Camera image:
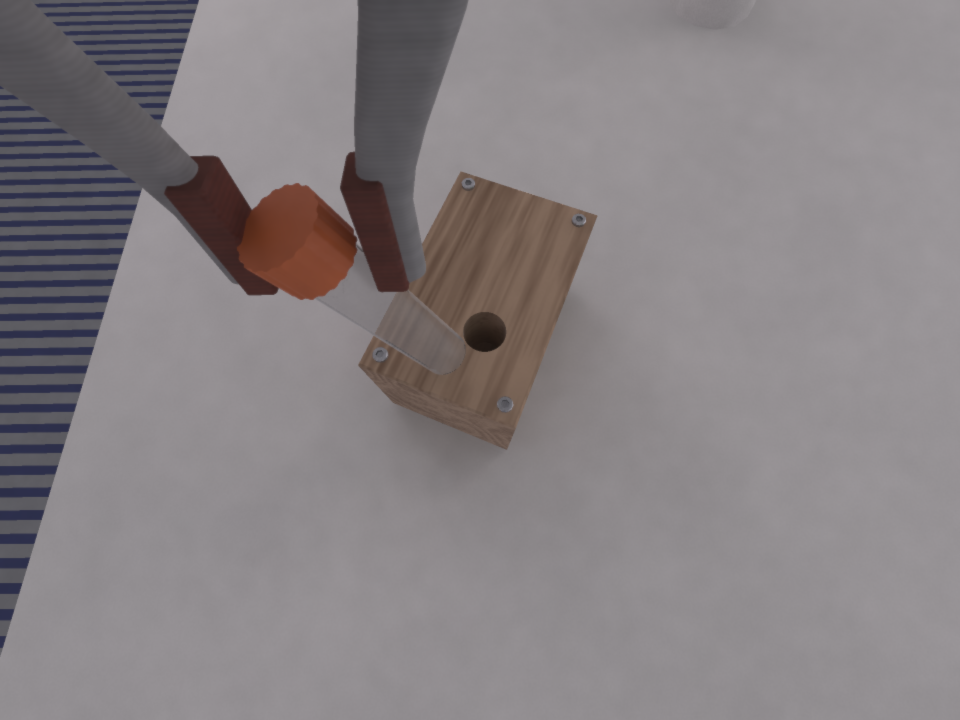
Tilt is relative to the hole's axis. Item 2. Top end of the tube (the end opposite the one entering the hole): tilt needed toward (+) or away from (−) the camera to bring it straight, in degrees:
3°

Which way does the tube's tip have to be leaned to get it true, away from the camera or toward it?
Away

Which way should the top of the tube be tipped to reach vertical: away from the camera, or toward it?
toward

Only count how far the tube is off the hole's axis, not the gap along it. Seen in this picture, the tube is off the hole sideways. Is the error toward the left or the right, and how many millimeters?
Toward the left, 12.4 mm

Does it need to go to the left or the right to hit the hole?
right

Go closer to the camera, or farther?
Farther.

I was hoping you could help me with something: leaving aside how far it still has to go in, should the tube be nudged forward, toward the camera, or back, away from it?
back

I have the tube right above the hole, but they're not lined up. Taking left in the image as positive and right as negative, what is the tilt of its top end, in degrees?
20°

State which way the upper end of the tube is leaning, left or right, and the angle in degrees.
Left, 20 degrees
